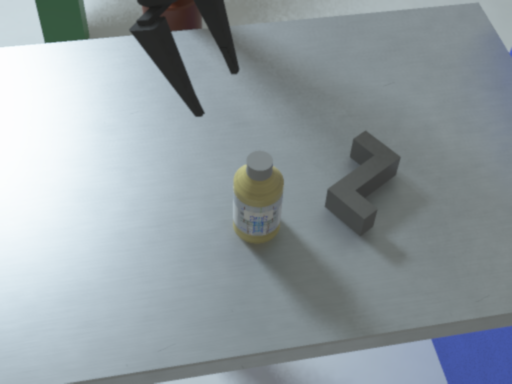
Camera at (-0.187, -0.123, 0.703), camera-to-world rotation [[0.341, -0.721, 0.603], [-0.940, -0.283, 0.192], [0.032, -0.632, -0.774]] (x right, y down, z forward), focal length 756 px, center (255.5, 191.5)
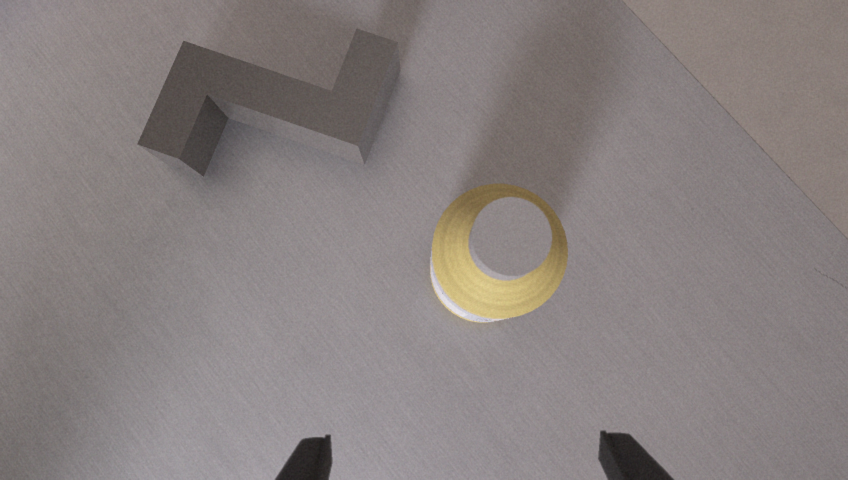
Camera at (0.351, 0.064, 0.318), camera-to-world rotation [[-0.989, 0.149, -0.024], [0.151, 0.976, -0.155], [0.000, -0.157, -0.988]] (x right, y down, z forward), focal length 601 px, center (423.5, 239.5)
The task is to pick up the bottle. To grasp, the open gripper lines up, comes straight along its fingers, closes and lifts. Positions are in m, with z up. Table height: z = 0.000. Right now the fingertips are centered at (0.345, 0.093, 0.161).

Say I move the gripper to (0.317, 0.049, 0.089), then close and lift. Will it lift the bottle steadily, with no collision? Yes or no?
No

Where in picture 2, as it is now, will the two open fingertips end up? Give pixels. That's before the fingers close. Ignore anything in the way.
(418, 284) and (593, 281)

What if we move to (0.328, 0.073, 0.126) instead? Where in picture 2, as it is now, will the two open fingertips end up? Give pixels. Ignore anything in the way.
(393, 353) and (607, 350)

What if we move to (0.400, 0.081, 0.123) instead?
(171, 412) and (384, 409)

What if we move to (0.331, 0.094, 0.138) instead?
(390, 430) and (622, 427)

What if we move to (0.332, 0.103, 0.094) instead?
(399, 436) and (586, 434)
